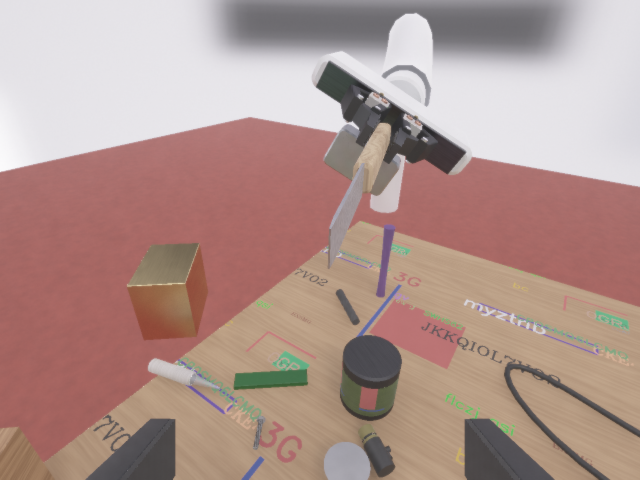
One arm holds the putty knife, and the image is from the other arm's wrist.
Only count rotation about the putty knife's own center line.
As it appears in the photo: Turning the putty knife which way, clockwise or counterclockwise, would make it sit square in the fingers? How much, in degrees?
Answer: Clockwise, 28°

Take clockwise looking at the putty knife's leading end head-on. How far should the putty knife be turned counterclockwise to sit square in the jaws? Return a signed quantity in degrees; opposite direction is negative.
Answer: -28

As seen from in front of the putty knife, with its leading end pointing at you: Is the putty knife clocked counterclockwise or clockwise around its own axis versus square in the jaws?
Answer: Counterclockwise

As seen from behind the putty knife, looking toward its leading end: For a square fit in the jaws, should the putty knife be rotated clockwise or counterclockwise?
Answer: Counterclockwise

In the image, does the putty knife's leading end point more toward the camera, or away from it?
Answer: Toward
